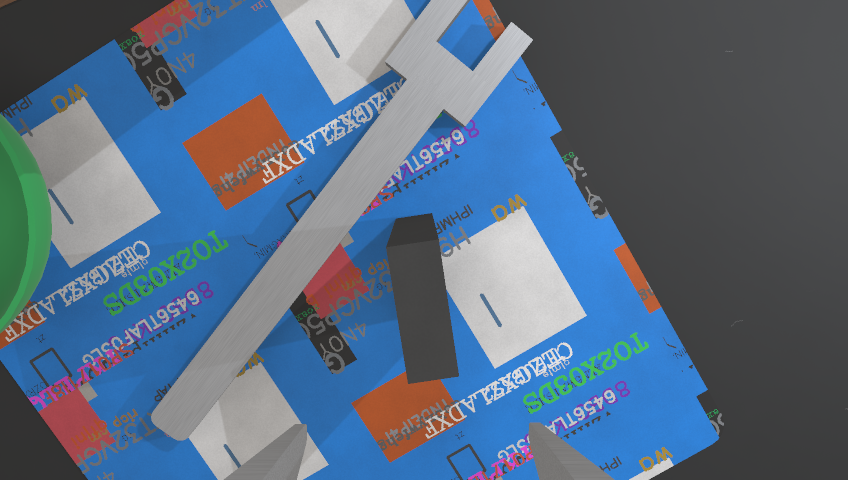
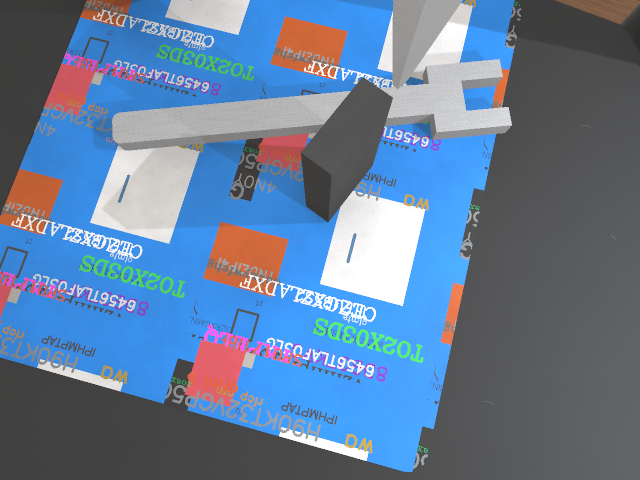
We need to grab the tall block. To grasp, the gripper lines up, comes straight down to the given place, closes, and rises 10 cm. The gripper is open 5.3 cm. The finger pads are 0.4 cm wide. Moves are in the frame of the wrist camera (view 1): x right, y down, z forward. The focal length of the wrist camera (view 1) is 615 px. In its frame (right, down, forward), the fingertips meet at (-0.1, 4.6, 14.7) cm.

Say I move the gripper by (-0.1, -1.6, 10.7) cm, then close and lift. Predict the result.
It's held firmly, and lifts cleanly.
